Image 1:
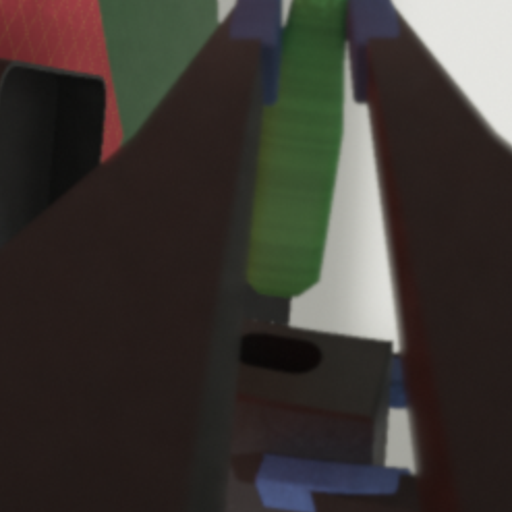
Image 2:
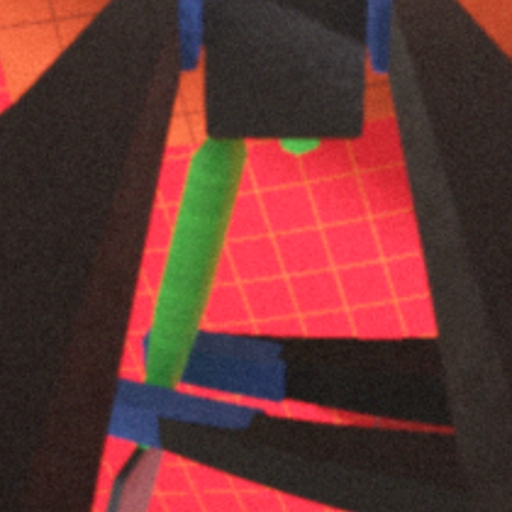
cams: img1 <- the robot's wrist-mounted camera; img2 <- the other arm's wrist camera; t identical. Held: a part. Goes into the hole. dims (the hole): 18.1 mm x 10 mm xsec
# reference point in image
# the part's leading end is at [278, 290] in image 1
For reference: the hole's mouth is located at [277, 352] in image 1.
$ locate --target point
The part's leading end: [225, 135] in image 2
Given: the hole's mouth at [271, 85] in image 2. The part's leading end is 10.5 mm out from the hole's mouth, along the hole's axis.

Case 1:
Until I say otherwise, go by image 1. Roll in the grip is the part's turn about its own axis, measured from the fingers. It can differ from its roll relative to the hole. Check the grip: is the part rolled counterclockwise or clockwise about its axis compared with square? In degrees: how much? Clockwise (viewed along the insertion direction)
1 deg counterclockwise

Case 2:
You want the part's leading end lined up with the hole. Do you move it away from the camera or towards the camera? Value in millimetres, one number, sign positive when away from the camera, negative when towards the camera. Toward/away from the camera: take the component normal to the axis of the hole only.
-8.1

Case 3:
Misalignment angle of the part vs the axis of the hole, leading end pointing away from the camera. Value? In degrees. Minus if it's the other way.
-11

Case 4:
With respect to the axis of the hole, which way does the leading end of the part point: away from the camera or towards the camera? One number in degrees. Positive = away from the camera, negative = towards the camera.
-11

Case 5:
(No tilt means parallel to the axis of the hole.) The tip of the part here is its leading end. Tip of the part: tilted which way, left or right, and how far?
9° to the left

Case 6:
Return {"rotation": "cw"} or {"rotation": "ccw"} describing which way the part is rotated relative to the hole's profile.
{"rotation": "ccw"}

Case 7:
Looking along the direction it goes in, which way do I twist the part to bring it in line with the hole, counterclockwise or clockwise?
Twist it 14° clockwise.
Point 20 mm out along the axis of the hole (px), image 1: [272, 283]
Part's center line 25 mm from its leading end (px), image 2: [195, 254]
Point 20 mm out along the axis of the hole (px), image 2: [271, 186]
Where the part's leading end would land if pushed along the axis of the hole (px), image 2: [224, 80]
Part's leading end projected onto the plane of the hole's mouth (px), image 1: [280, 325]

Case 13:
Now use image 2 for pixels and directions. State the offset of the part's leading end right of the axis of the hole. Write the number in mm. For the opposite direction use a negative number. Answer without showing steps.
-7.9

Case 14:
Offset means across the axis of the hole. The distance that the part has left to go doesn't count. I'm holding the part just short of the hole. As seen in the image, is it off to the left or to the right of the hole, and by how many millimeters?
To the left, 7.9 mm
